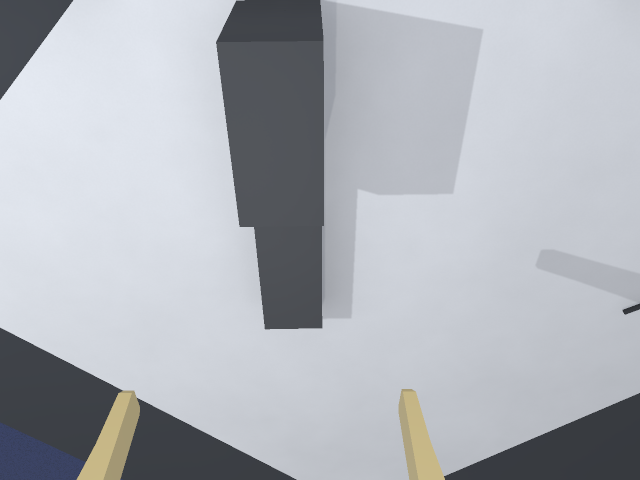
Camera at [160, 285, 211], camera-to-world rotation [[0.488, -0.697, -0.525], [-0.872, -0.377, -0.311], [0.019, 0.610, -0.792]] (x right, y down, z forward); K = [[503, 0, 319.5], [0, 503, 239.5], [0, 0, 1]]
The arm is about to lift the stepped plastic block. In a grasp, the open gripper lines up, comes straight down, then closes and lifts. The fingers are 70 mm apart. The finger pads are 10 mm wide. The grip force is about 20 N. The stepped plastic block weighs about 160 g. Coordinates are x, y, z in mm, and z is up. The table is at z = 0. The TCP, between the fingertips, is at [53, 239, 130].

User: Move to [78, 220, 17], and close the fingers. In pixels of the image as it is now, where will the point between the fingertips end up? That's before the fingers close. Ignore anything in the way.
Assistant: [349, 154]

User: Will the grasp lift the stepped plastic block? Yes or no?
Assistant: No

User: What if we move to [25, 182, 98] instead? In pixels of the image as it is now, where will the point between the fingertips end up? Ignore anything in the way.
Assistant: [376, 405]

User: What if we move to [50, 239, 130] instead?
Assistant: [264, 404]

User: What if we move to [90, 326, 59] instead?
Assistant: [63, 33]

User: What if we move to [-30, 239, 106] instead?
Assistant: [180, 459]

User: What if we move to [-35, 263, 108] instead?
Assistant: [115, 453]

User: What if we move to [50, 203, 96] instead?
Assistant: [366, 346]

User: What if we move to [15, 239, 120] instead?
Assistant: [219, 433]
